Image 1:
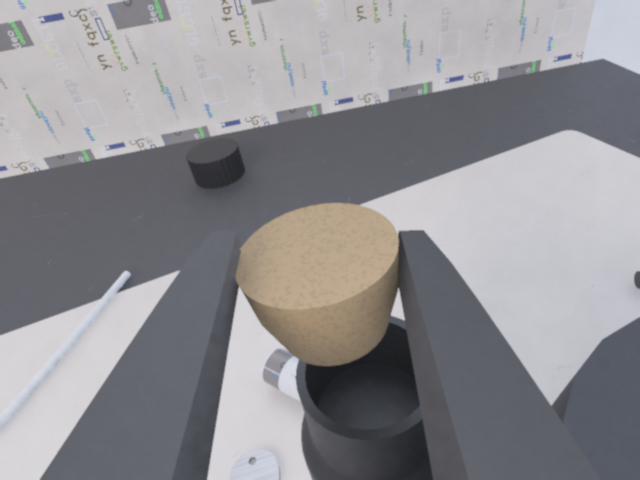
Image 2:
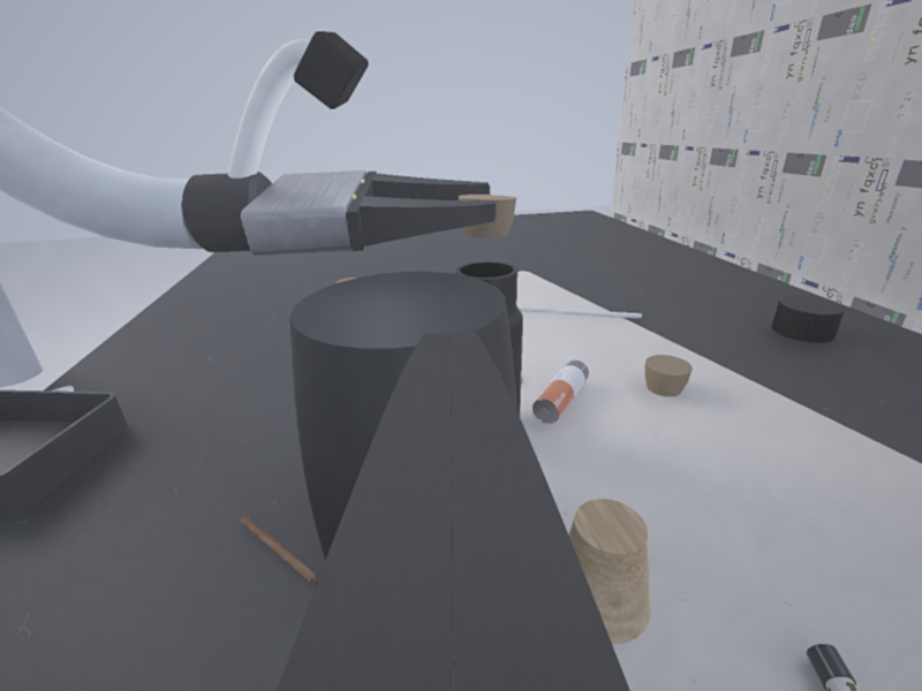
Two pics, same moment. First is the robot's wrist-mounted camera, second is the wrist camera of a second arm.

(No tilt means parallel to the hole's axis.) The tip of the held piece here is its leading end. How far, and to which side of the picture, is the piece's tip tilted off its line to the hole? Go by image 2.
3° to the left
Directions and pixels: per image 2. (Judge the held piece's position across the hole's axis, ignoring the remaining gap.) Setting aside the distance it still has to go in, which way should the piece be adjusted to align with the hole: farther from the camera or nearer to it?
Nearer
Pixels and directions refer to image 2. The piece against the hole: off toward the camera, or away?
away
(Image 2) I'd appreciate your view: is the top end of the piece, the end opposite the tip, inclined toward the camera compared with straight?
No
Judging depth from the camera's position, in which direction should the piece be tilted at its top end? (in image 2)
Toward the camera's position
